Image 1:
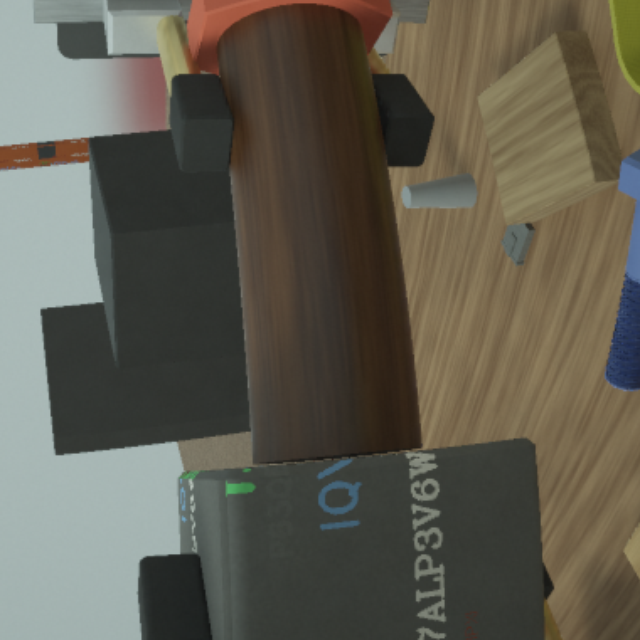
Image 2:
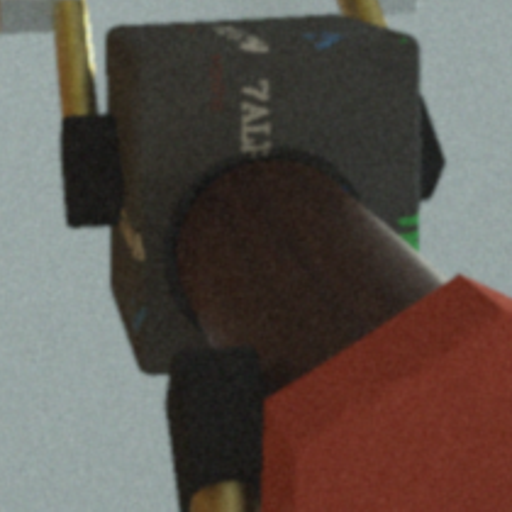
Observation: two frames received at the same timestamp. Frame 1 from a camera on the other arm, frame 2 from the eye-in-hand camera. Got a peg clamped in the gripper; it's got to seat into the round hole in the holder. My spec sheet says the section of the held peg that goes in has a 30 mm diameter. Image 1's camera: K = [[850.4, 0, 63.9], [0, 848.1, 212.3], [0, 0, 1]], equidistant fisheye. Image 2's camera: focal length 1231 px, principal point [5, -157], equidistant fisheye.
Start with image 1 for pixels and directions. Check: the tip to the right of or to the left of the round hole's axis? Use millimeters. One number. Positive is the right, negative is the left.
-0.1
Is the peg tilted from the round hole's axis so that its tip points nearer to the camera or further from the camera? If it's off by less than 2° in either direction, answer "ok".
ok
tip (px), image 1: [337, 457]
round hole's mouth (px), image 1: [338, 459]
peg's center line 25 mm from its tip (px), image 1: [326, 317]
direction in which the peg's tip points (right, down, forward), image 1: [0.03, 0.95, -0.32]
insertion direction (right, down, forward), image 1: [0.03, 0.95, -0.30]
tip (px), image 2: [269, 250]
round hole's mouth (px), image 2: [267, 249]
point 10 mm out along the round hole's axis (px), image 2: [282, 266]
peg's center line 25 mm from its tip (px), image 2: [308, 300]
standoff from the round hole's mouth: 0.5 mm
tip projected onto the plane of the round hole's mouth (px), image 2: [268, 249]
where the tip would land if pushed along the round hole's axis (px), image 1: [337, 459]
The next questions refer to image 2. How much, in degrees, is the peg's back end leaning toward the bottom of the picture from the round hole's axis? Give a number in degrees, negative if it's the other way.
+1
